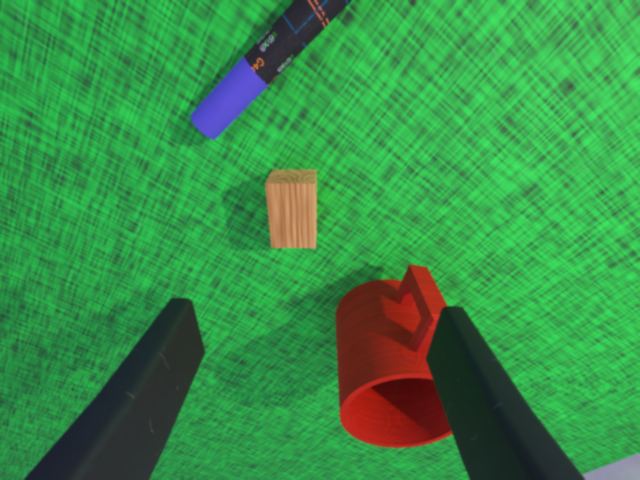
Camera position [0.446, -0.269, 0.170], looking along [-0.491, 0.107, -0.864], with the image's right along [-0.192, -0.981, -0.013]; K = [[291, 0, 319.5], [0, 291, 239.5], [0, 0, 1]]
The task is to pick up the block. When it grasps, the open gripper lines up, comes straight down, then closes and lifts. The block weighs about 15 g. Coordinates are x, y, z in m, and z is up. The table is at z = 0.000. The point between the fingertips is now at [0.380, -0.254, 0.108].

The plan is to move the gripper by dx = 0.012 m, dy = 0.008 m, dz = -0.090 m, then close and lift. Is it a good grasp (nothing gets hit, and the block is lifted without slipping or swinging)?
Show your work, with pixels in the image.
Open fingertips: [238, 189] and [365, 193]
Their height above the table: 0.018 m
Way in: clear.
The fingers overlap it by 0.007 m from their tips.
Width at the pads: 0.026 m
Once gripped, the pads press on it head-on.
Weight: about 15 g
Center of mass: [293, 208], 0.012 m horizontally from the middle of where it's gripped
The pads can hold that.
Answer: Yes.

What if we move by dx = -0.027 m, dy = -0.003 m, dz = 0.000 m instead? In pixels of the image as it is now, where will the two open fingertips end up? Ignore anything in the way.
[238, 383] and [441, 389]

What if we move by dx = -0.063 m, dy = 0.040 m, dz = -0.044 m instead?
[207, 357] and [333, 360]
